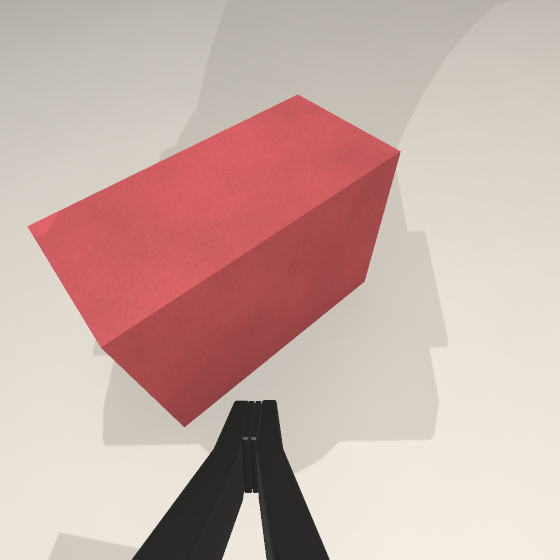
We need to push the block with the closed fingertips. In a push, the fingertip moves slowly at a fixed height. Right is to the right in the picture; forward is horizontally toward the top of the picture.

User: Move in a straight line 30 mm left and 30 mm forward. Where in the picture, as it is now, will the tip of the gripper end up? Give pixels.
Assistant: (169, 330)

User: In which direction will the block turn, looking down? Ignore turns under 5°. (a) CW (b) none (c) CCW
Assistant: a
